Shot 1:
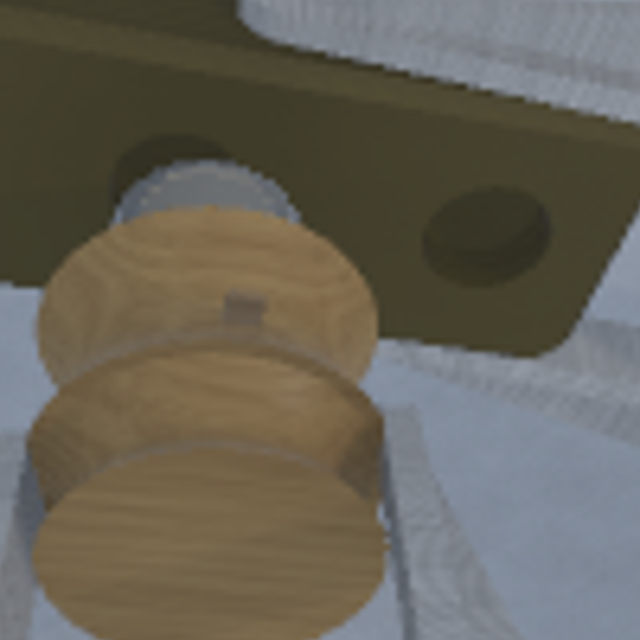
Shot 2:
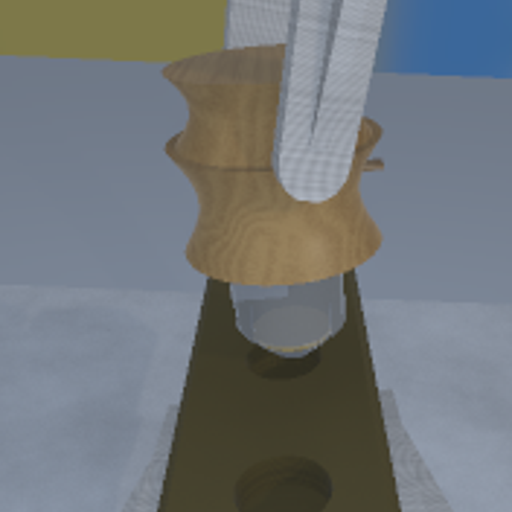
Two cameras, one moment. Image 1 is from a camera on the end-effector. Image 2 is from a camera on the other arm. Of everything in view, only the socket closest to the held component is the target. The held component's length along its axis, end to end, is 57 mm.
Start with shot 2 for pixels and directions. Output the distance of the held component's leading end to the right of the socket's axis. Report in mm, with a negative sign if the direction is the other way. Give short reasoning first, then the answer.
Tip at (294, 349), socket at (283, 357)
Gap along the axis ≈ 3.8 mm
Pushed straight in, it lands at (295, 364)
Its miss has a component of 10.9 px to the right
Scale that way ≈ 4.41 px/mm
Offset = 10.9 / 4.41 = 2.5 mm
=> 2.5

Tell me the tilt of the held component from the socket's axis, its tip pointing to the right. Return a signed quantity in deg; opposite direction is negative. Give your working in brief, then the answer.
Tip at (294, 349)
50 mm back along its center line: (271, 107)
If it were straight, that would be at (271, 107)
The difference has a component of 0.0 px to the left
At about 5.76 px/mm, that's 0.0 / 5.76 = 0.0 mm
Its tail end leans asin(0.0 / 50) = 0° that way
=> 0

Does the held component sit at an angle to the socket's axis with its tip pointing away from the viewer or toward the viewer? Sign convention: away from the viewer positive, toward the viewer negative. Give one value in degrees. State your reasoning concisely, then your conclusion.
Tip at (294, 349)
50 mm back along its center line: (271, 107)
If it were straight, that would be at (271, 107)
The difference has a component of 0.2 px away from the viewer
At about 1.38 px/mm, that's 0.2 / 1.38 = 0.1 mm
Its tail end leans asin(0.1 / 50) = 0° that way
=> 0

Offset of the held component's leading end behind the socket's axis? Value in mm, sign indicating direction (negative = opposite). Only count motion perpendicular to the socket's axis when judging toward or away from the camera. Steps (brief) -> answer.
Shot 2: tip at (294, 349), socket at (283, 357)
Shot 1: tip at (205, 196), socket at (177, 190)
Let g be the gap along the axis, d the offset away from shot 2's camera, and s the offset to the right in shot 2
s ≈ 2.5 mm
In shot 2 it looks 1.4 mm out along the axis: 0.84 g + 0.55 d - 0.01 s = 1.4
In shot 1 it looks 3.4 mm across the axis (right is positive): -0.99 d + 0.13 s = 3.4
Solving: g = 3.7 mm, d = -3.1 mm
=> -3.1
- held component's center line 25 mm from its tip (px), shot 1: (207, 336)
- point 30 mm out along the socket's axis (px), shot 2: (270, 232)
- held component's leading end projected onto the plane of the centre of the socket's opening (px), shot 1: (204, 177)

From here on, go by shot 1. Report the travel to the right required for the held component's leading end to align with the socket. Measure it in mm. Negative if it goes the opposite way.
-3.5

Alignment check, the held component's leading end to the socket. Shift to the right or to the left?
left
